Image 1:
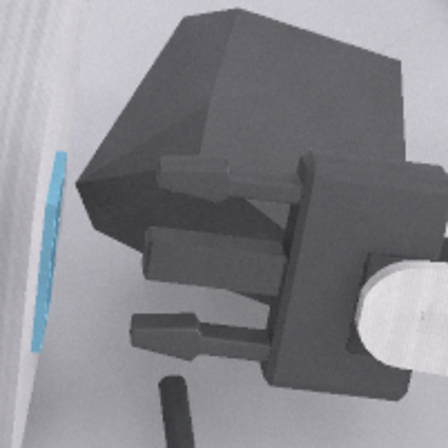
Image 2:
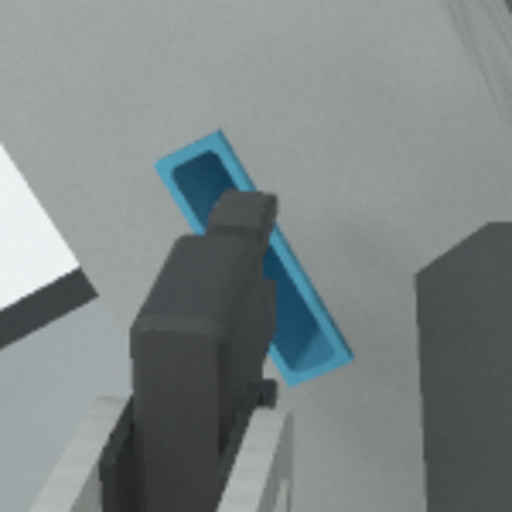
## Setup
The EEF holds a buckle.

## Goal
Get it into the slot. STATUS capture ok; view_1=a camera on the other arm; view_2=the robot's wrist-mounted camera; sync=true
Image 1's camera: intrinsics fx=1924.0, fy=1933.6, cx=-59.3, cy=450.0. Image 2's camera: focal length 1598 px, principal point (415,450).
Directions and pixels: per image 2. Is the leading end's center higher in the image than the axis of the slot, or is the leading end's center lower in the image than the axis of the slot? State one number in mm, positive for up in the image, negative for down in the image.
+1.5
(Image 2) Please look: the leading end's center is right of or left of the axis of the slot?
Right
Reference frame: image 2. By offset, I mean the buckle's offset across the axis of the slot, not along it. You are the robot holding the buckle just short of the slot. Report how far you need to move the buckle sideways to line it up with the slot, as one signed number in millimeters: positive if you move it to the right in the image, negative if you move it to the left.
-3.1 mm
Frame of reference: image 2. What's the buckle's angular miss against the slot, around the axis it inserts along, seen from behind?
31.2 degrees clockwise
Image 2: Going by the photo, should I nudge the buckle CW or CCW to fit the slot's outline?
Nudge it 31.2° CCW.
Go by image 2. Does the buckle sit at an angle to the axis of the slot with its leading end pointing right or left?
Left
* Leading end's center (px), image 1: (144,252)
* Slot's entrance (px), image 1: (53,257)
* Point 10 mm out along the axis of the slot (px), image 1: (126,268)
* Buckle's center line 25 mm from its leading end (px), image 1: (325,274)
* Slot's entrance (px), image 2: (254,265)
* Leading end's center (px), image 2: (251,299)
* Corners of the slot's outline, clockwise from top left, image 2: (167,170), (213,147), (338,357), (292,376)
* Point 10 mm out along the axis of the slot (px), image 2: (231,301)
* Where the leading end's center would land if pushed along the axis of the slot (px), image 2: (279,255)
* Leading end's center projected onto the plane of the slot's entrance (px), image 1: (57,238)
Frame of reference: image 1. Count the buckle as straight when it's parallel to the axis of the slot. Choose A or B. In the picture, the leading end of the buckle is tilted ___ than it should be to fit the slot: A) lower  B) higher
A
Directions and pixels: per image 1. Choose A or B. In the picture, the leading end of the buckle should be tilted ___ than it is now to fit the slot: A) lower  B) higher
B
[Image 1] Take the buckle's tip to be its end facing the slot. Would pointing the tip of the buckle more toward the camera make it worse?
Yes
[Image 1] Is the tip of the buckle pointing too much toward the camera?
Yes
